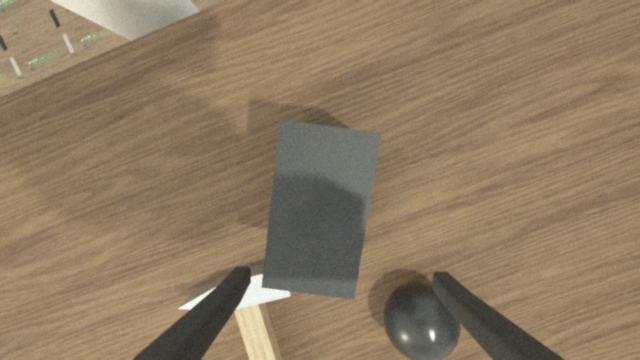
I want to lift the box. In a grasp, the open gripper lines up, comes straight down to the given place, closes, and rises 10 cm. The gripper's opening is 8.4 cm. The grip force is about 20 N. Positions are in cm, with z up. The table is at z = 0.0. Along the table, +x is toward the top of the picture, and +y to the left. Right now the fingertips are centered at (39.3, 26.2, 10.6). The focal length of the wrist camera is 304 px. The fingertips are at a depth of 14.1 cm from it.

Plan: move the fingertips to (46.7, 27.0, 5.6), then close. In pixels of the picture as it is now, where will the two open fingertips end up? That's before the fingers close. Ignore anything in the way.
(252, 119) and (393, 122)

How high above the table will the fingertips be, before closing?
5.6 cm

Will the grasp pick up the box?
No.
